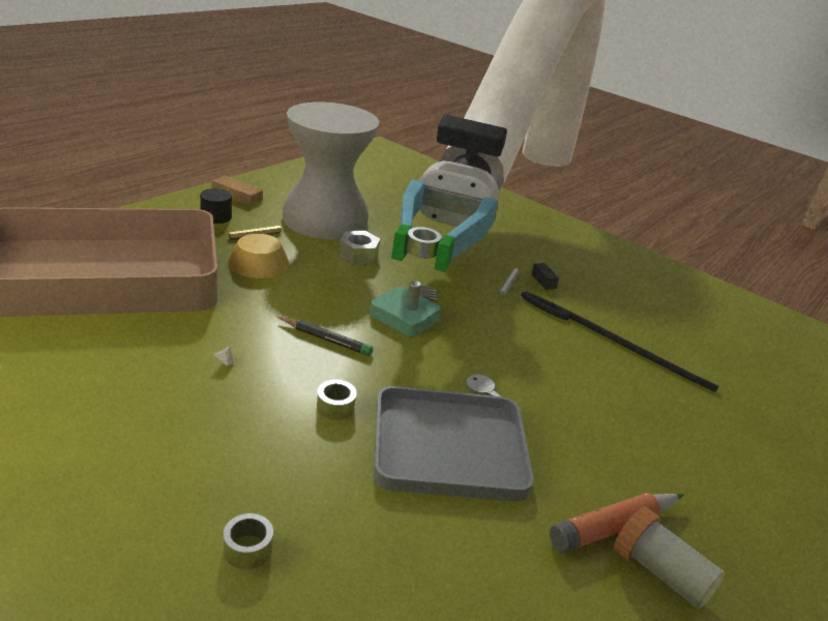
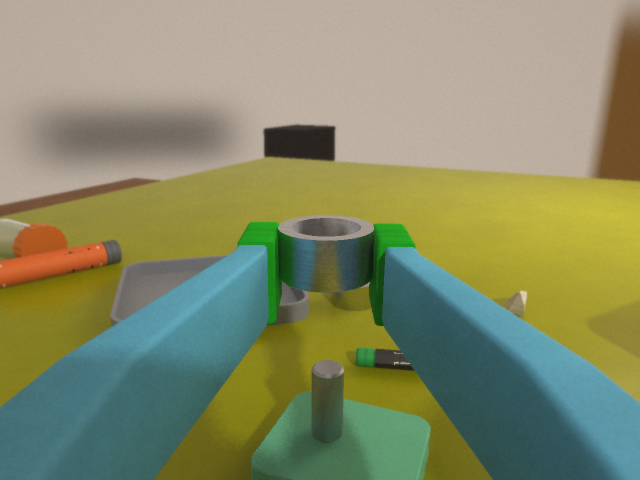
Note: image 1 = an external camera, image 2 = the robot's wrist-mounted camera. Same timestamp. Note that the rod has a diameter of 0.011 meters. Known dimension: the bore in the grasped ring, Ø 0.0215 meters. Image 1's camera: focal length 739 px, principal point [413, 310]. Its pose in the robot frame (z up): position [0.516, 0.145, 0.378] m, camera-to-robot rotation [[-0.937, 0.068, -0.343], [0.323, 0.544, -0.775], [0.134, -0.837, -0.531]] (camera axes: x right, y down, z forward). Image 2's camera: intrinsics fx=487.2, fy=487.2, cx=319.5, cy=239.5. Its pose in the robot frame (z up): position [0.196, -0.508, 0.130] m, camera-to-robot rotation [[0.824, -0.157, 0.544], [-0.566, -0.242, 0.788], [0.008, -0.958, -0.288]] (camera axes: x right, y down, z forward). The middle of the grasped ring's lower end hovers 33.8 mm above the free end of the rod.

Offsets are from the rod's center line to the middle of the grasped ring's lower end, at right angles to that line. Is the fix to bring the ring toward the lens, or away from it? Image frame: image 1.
Toward the lens, 1 mm.

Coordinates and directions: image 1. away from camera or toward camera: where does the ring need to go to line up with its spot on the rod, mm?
toward camera, 1 mm

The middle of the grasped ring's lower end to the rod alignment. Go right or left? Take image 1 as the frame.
left

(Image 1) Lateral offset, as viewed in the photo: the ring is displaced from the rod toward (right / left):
Right
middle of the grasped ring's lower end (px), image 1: [422, 250]
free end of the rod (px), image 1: [415, 283]
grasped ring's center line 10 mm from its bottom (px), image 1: [423, 240]
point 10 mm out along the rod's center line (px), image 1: [416, 273]
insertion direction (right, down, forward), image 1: [-0.13, 0.84, 0.53]
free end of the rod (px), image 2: [327, 367]
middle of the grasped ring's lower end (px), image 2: [325, 274]
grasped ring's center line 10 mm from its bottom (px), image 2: [326, 244]
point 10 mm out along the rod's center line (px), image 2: [328, 340]
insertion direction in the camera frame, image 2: [-0.01, 0.96, 0.29]
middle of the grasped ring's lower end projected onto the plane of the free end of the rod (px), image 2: [324, 369]
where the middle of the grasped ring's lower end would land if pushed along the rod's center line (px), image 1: [416, 283]

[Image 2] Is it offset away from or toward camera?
Toward

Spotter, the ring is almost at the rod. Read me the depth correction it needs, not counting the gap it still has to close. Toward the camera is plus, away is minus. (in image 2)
-1 mm
